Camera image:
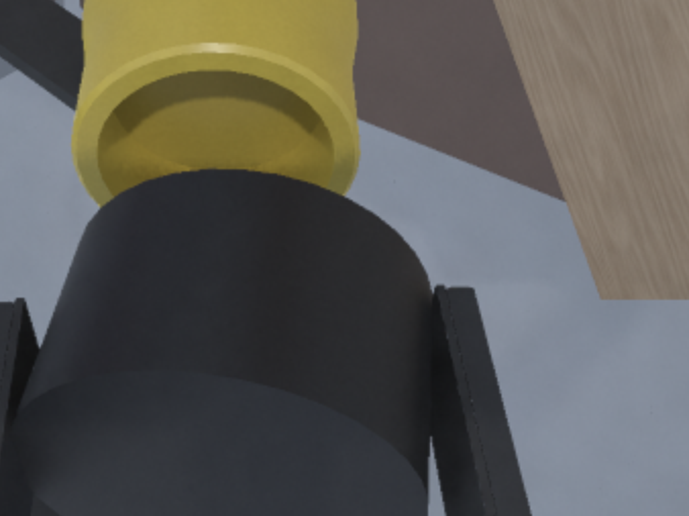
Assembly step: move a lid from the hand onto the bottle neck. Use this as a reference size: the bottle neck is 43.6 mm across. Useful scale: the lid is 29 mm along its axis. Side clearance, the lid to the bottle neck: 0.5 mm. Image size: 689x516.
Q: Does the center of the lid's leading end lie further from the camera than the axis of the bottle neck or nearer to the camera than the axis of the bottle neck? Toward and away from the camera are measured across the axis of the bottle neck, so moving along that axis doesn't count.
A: Further
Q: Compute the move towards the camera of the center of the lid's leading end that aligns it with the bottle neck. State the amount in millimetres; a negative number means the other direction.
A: 3.2
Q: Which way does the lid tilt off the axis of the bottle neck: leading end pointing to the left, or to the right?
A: Right
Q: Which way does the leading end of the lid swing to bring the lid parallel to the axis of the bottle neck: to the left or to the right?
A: Left
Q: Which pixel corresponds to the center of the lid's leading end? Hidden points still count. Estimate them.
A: [251, 295]
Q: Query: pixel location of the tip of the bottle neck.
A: [215, 162]
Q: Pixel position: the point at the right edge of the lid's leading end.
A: [430, 319]
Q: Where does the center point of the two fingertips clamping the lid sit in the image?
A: [232, 332]
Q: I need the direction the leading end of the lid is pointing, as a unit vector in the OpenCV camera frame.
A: [0.15, -0.71, 0.68]
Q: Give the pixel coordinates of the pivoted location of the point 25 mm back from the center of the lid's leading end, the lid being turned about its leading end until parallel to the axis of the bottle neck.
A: [251, 464]
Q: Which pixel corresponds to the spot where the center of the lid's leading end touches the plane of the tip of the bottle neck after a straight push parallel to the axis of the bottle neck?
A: [251, 177]
